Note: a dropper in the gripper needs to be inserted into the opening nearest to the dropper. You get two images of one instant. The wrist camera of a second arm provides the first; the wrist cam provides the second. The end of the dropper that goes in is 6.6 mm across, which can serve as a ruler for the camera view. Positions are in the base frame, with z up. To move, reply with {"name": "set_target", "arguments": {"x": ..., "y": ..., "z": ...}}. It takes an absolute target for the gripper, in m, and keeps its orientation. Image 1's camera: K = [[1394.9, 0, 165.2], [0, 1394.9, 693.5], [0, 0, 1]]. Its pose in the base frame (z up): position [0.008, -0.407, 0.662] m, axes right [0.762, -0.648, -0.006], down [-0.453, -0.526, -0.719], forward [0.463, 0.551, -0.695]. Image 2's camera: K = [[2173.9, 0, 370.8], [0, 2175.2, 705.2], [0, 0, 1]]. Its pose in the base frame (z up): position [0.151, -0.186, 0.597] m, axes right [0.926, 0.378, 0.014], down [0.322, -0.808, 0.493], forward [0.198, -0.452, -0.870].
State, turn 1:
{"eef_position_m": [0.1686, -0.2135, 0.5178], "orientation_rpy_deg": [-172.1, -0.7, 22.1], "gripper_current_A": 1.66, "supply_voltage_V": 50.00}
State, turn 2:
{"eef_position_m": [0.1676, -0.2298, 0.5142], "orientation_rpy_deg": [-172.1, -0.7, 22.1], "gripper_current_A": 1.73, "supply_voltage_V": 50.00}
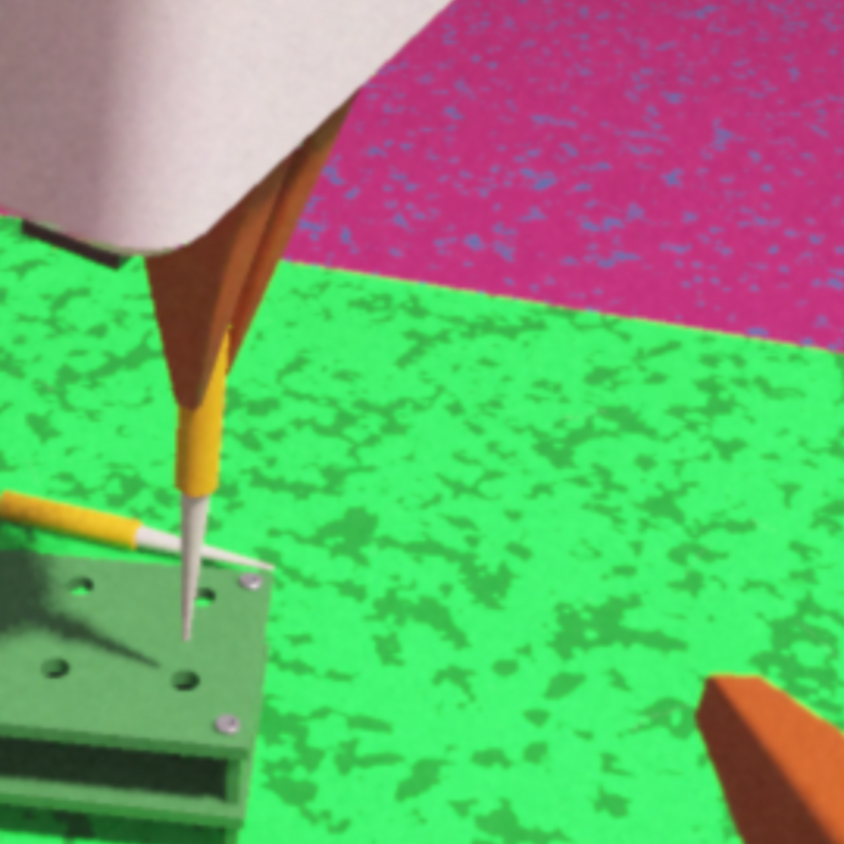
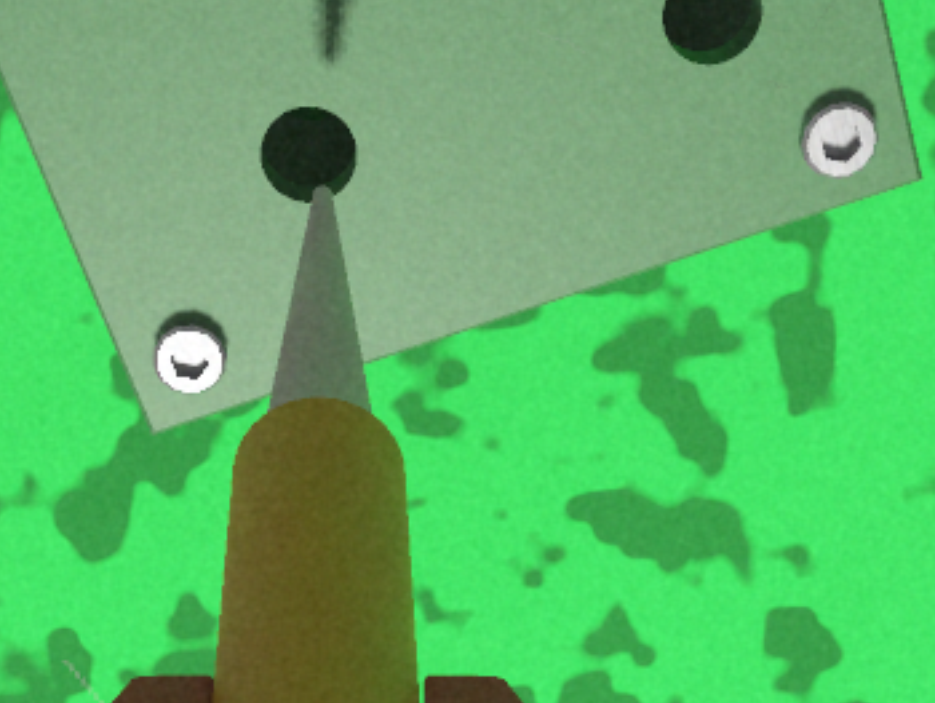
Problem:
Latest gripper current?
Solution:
1.73 A
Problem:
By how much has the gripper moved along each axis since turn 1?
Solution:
[-0.0010, -0.0163, -0.0036]
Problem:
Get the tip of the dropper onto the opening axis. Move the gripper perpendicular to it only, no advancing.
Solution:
{"name": "set_target", "arguments": {"x": 0.1668, "y": -0.2307, "z": 0.5142}}
